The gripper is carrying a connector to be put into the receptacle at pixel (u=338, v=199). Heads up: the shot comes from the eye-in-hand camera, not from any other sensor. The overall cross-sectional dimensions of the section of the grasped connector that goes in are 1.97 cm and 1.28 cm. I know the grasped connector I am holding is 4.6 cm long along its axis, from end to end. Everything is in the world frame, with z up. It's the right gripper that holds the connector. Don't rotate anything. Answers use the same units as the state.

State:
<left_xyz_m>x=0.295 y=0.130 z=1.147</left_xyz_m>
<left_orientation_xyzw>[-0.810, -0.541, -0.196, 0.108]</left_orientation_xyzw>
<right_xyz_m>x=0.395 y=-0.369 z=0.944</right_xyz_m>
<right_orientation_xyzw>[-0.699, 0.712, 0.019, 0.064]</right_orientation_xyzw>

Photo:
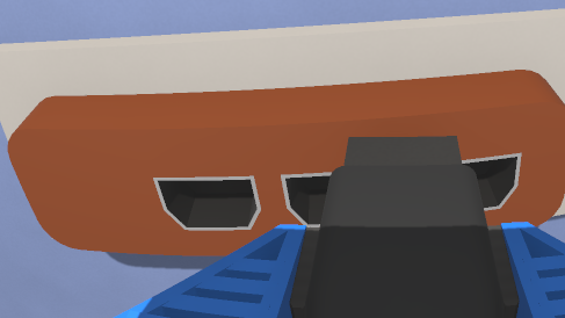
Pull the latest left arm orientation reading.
[-0.810, -0.541, -0.196, 0.108]
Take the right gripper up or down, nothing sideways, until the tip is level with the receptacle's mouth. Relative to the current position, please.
x=0.000 y=0.000 z=-0.005
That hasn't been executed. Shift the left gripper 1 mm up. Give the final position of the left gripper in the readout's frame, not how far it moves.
x=0.295 y=0.130 z=1.148
